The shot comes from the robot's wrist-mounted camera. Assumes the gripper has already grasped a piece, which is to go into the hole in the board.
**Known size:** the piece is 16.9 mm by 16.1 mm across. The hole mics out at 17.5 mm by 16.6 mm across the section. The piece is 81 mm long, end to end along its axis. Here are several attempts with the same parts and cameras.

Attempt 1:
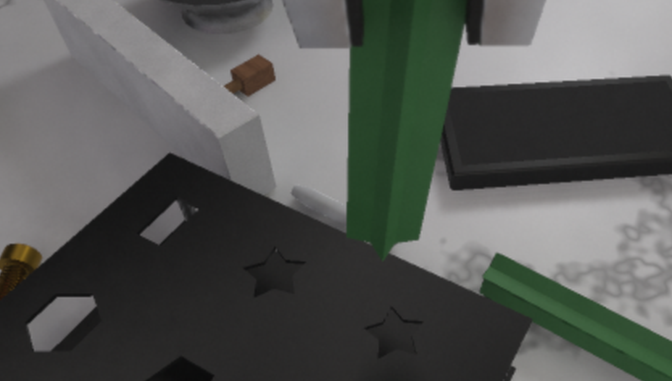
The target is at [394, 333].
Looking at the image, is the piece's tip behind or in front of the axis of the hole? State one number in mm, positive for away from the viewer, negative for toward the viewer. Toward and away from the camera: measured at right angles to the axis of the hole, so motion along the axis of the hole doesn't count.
4.4

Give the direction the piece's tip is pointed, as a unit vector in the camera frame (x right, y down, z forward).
[-0.11, 0.54, 0.84]

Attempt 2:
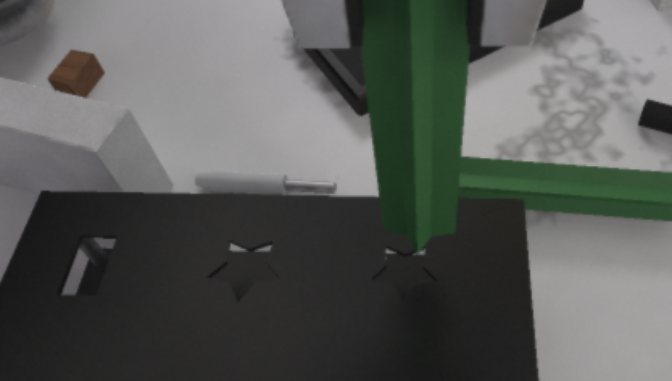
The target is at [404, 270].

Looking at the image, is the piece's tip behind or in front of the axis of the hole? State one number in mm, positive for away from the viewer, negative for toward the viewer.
2.0

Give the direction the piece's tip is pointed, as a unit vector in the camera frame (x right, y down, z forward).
[0.01, 0.51, 0.86]

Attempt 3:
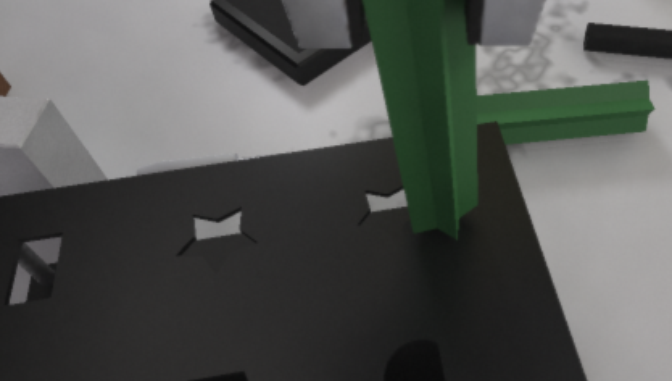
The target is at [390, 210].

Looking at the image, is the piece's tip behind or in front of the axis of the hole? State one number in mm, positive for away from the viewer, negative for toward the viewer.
-2.5

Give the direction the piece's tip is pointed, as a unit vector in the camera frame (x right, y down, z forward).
[0.09, 0.46, 0.88]

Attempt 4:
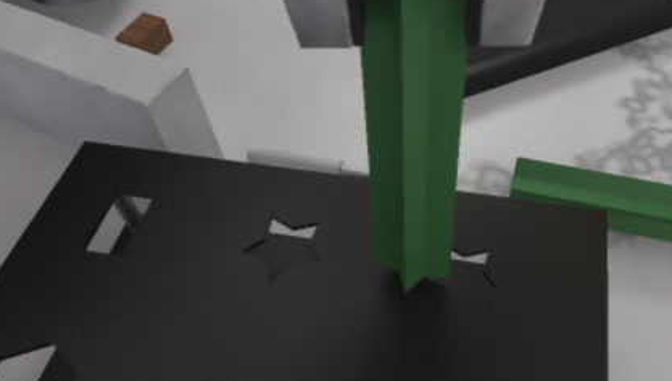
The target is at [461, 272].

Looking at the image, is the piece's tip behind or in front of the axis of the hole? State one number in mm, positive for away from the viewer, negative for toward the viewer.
0.6

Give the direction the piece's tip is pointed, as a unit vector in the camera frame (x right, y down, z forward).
[-0.01, 0.66, 0.75]

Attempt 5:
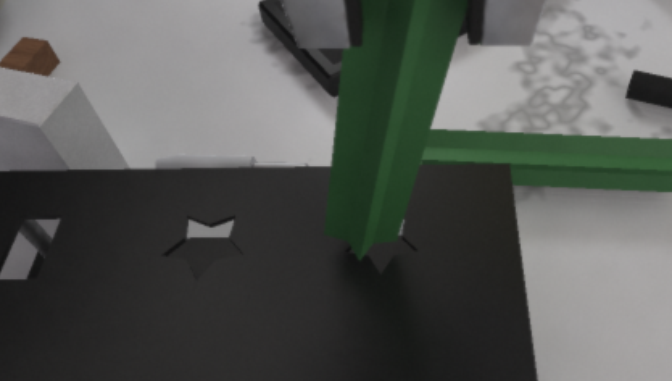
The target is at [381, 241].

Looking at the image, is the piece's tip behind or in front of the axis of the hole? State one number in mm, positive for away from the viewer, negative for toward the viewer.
1.4

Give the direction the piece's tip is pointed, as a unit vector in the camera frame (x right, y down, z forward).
[-0.18, 0.53, 0.83]

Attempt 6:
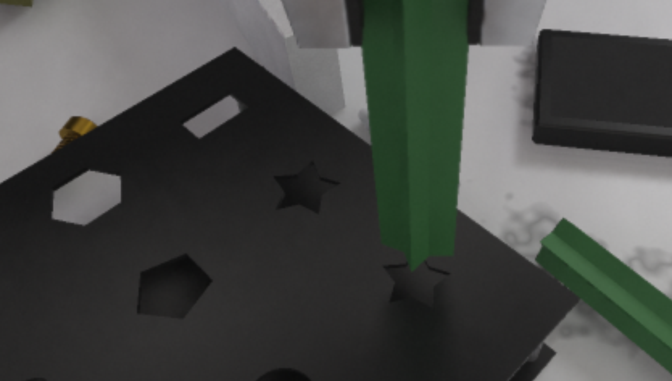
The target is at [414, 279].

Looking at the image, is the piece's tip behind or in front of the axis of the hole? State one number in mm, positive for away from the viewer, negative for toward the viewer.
2.5

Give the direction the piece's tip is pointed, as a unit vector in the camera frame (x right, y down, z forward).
[0.01, 0.58, 0.81]

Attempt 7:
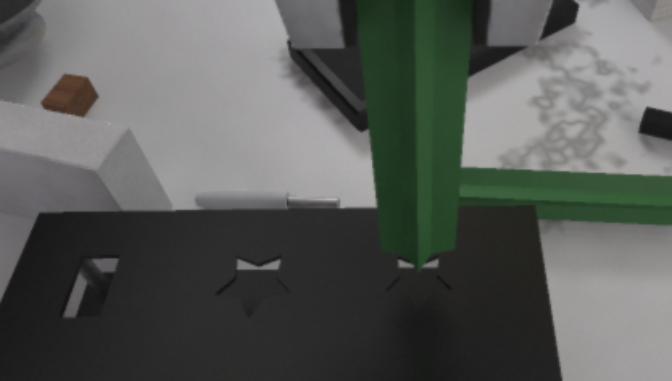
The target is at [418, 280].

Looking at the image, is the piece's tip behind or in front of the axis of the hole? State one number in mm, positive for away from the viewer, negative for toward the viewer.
0.0

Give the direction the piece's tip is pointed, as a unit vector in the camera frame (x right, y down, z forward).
[0.01, 0.58, 0.81]

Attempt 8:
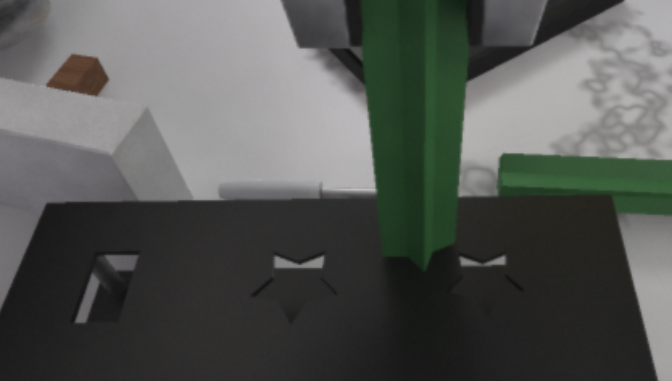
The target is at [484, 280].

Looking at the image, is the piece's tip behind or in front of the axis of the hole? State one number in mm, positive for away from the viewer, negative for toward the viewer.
9.1

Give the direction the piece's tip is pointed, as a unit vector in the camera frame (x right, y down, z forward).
[0.01, 0.58, 0.81]
